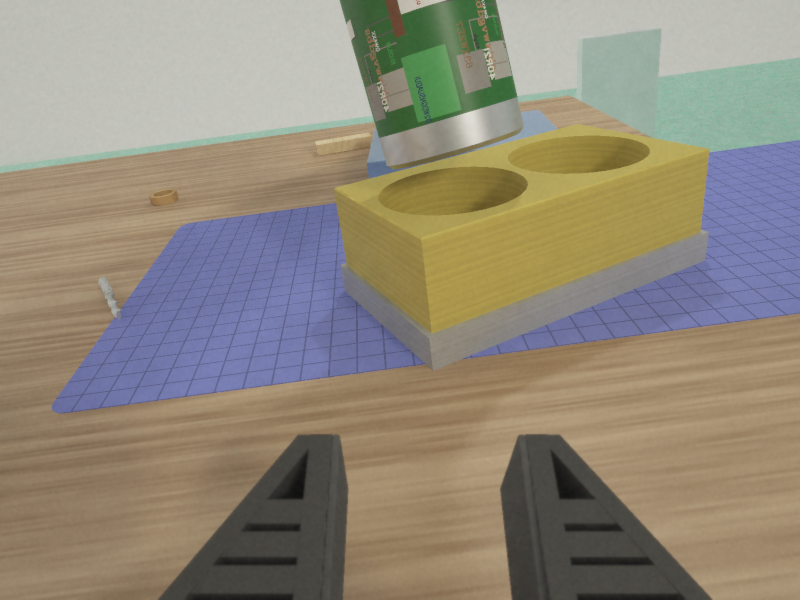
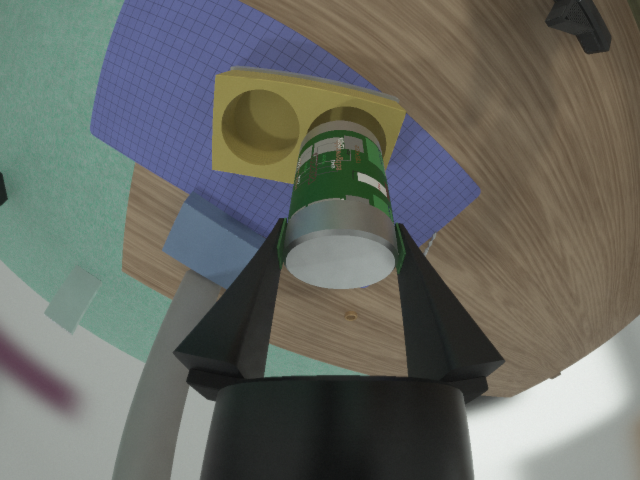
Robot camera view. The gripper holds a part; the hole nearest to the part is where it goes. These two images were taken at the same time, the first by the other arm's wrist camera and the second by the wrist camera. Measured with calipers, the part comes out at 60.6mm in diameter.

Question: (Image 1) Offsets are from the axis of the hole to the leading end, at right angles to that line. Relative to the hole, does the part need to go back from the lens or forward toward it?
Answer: Forward toward the lens, 3.7 mm.

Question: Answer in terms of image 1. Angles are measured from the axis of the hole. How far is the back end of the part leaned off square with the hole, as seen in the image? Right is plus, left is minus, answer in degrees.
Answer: -10°

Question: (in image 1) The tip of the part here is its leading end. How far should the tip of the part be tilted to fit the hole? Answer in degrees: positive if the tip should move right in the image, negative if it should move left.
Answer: -10°

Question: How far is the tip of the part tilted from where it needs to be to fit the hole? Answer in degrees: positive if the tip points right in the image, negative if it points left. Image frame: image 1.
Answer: +10°

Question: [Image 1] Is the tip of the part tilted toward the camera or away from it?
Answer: toward

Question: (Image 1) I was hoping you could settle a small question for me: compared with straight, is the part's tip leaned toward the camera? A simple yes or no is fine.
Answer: Yes

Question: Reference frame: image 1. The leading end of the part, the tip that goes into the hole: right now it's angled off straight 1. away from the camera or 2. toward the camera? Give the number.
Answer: 2

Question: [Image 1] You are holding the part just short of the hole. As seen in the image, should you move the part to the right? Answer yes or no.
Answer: No

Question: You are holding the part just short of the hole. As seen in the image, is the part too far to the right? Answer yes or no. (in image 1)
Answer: Yes

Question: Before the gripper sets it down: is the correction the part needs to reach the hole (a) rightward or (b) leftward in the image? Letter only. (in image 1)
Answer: b
